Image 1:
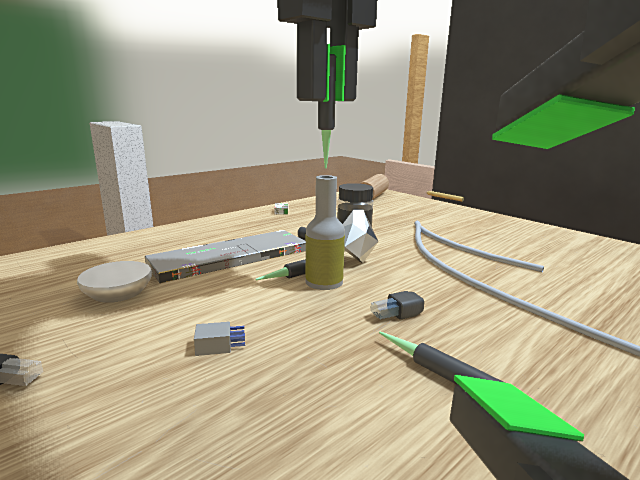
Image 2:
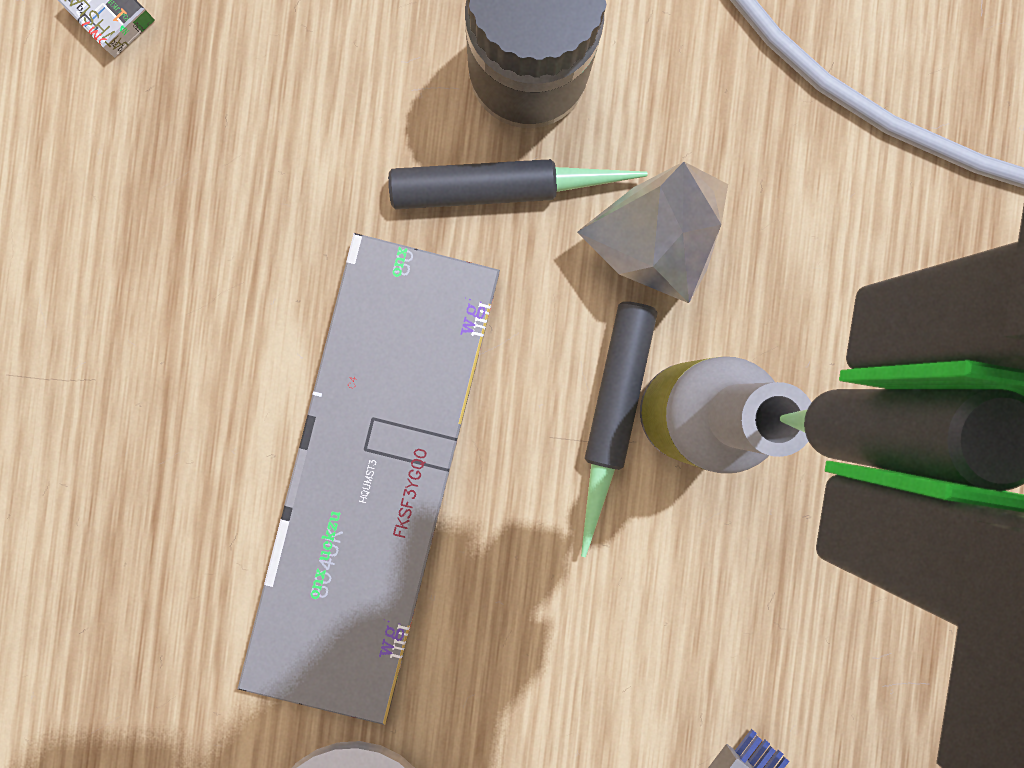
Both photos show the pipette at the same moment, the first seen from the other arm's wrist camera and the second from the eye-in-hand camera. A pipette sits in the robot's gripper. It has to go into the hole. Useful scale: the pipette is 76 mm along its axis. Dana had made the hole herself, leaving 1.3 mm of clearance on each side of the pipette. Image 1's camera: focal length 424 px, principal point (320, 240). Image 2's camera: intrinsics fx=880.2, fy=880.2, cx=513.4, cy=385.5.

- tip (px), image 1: (325, 168)
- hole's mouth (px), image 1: (326, 177)
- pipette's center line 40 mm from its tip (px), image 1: (326, 110)
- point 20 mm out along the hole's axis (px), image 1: (327, 149)
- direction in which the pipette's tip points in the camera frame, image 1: [-0.01, 0.94, 0.33]
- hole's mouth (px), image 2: (778, 419)
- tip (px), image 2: (783, 418)
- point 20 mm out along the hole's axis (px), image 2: (813, 422)
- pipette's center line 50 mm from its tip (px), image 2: (897, 430)
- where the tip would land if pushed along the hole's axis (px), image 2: (773, 417)
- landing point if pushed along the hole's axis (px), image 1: (325, 177)

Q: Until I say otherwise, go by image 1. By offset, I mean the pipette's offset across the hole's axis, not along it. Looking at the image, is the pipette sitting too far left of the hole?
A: Yes

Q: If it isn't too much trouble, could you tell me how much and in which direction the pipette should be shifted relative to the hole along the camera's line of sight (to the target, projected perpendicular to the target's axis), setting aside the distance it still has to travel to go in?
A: 1.0 mm toward the camera

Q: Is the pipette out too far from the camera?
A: Yes
